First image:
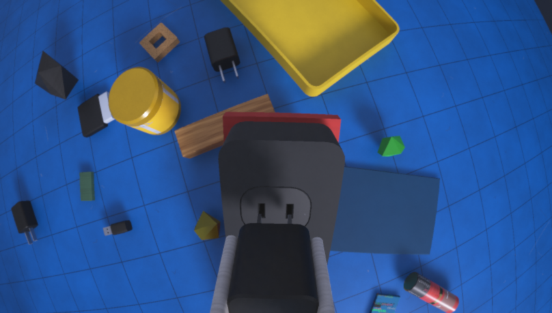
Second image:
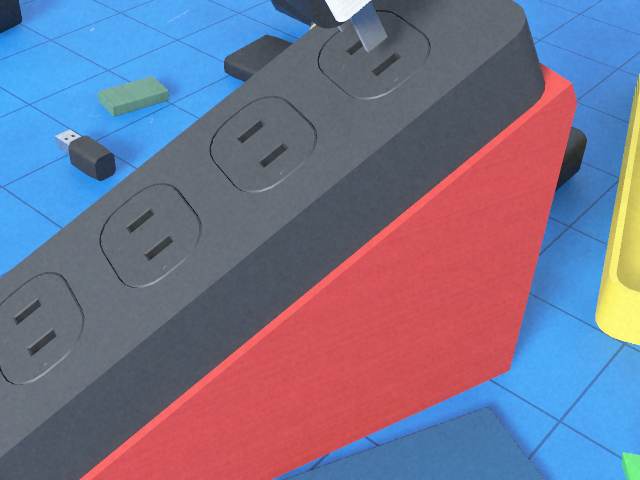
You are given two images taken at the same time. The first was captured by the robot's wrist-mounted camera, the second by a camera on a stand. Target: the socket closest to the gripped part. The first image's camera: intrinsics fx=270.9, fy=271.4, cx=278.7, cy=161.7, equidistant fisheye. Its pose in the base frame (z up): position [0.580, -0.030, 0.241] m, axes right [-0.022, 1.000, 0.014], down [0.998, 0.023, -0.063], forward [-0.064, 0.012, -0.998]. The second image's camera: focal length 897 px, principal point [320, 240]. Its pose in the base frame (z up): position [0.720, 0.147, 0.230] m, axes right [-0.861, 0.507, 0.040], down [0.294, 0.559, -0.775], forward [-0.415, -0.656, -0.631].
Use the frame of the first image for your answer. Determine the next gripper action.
It's lined up and straight, so slide it straight in.
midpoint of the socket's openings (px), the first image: [275, 211]
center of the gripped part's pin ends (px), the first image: [274, 219]
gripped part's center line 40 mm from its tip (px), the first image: [273, 294]
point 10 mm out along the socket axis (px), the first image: [275, 224]
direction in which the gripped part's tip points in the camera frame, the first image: [0.00, -0.43, 0.90]
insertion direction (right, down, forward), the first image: [0.00, -0.43, 0.90]
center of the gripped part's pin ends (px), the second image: [363, 34]
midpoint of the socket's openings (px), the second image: [372, 53]
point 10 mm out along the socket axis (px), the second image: [359, 26]
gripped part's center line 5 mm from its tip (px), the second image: [356, 20]
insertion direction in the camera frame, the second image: [0.38, 0.53, 0.75]
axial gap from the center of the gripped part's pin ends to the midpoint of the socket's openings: 6.6 mm
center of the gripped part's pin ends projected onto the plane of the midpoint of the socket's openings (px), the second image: [372, 52]
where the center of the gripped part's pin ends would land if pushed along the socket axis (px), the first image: [274, 210]
